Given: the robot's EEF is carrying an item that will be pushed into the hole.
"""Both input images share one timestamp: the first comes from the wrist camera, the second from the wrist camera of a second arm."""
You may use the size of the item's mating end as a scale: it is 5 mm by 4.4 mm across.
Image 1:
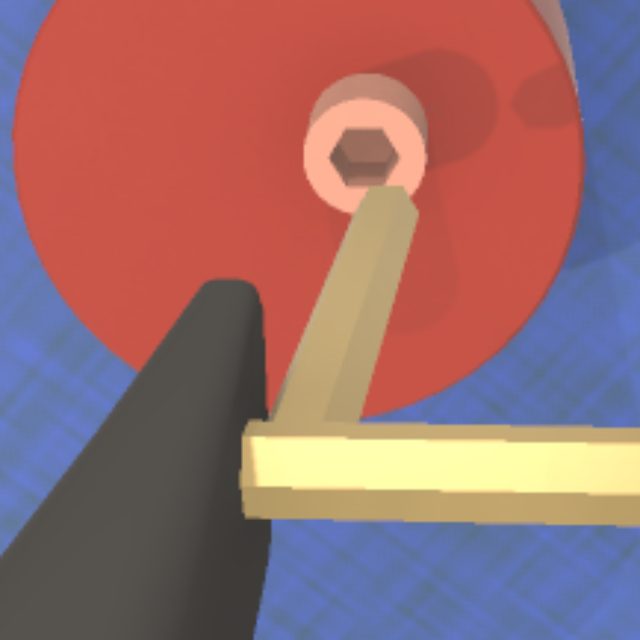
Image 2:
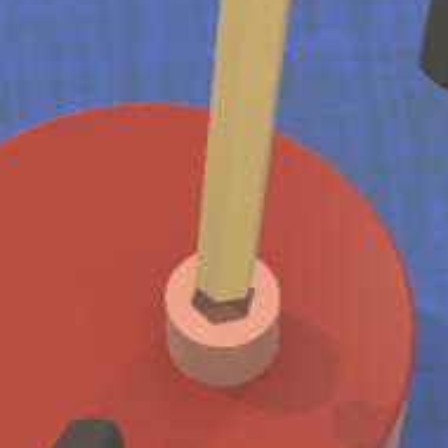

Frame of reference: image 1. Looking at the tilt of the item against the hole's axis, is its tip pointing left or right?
Right
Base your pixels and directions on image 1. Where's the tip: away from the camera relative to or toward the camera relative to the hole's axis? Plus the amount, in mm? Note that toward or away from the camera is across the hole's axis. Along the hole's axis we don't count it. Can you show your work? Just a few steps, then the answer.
Image 1: tip at (387, 212), hole at (364, 157)
Image 2: tip at (223, 281), hole at (222, 297)
Let g be the gap along the axis, d the offset away from image 1's camera, and s the offset to the right in image 1
s ≈ 2.3 mm
In image 1 it looks 3.9 mm out along the axis: 0.33 g + 0.94 d - 0.02 s = 3.9
In image 2 it looks 1.3 mm out along the axis: 0.52 g - 0.52 d - 0.68 s = 1.3
Solving: g = 7.2 mm, d = 1.7 mm
Answer: Away, 1.7 mm
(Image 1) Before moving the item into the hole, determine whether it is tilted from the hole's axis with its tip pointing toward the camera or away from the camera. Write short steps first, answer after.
If it were straight, the item would be seen about 21° from end-on
It's seen about 14° from end-on
Its tail end leans 21 - 14 = 7° toward the camera, so its tip points away from the camera
Answer: Away
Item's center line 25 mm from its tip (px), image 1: (357, 296)
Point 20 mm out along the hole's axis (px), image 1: (351, 249)
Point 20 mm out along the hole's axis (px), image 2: (223, 162)
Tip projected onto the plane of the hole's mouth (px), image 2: (223, 325)
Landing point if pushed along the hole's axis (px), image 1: (390, 180)
